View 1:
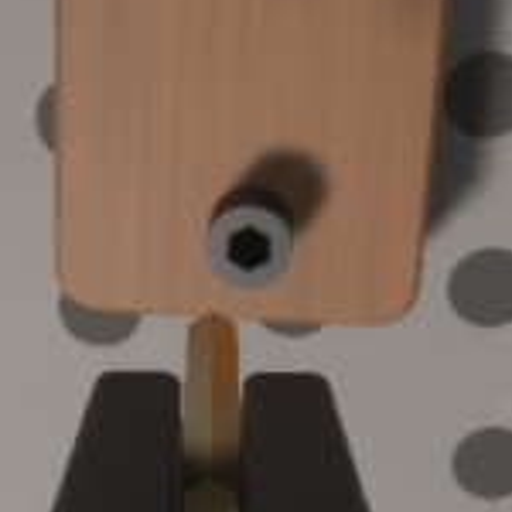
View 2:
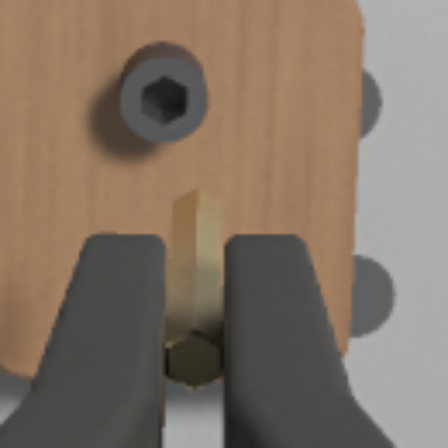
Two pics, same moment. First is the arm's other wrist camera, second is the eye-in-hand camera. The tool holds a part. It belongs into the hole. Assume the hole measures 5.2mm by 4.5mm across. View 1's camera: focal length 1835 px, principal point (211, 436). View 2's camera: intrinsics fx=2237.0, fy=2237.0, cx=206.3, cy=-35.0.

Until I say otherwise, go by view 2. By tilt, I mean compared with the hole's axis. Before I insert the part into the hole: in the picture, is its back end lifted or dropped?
Dropped
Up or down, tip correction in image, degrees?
Down 2°
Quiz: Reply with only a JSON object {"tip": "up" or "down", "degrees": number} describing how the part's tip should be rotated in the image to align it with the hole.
{"tip": "down", "degrees": 2}
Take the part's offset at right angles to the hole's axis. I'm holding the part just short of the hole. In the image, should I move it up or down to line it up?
up
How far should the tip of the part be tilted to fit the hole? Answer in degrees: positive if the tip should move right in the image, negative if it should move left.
-3°
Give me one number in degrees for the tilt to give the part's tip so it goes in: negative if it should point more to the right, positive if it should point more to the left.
+3°
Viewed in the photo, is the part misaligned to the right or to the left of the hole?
Right
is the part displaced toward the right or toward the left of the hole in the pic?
toward the right
